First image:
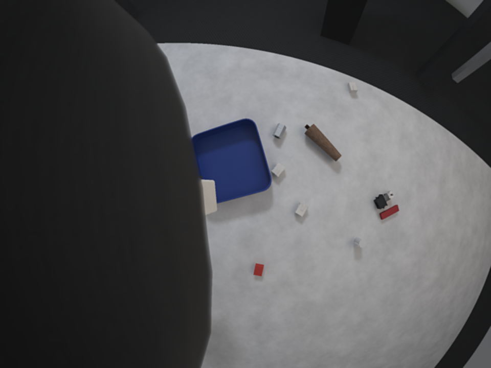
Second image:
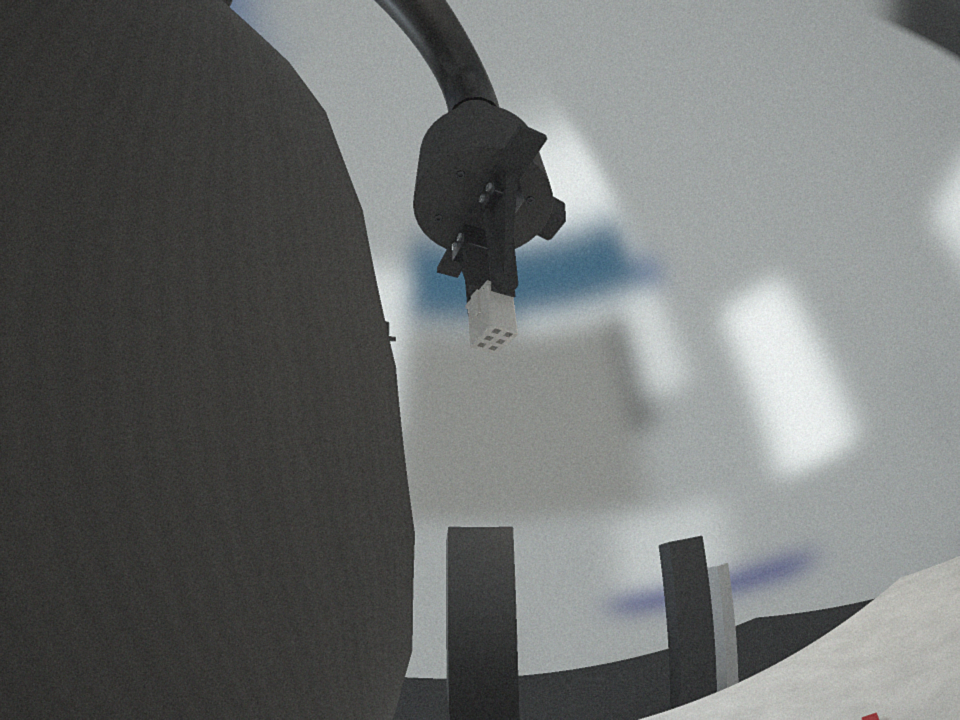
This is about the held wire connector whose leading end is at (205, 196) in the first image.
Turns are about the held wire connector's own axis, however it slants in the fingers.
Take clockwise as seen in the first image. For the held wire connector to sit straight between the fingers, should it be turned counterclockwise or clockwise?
Clockwise

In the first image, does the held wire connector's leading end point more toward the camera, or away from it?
Away
